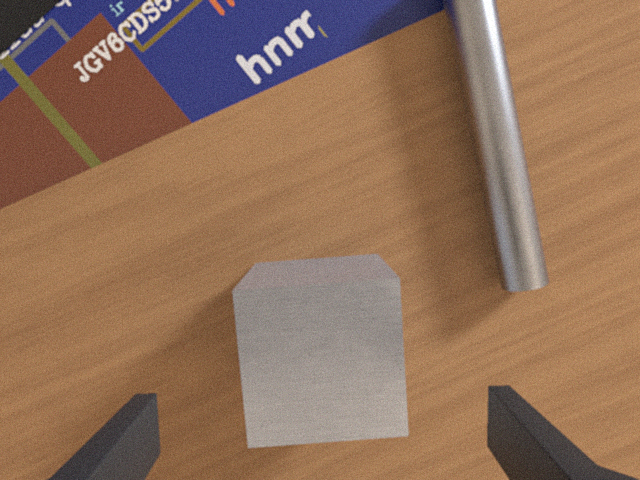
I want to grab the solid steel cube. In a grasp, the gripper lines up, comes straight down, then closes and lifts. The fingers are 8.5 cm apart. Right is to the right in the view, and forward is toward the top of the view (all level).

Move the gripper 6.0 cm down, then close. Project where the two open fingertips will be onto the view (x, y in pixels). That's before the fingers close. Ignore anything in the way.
[212, 344] and [428, 340]

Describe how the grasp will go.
It's held firmly, and lifts cleanly.

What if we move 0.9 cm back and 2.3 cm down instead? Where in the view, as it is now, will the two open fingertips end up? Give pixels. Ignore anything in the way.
[186, 413] and [457, 407]

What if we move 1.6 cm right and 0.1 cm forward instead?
[222, 421] and [550, 414]

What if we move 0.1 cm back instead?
[159, 429] and [487, 421]

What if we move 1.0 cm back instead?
[160, 461] and [485, 453]

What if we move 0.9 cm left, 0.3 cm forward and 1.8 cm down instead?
[150, 382] and [435, 376]

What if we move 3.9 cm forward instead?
[152, 276] and [494, 269]

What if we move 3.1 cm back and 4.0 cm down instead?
[202, 448] and [441, 443]
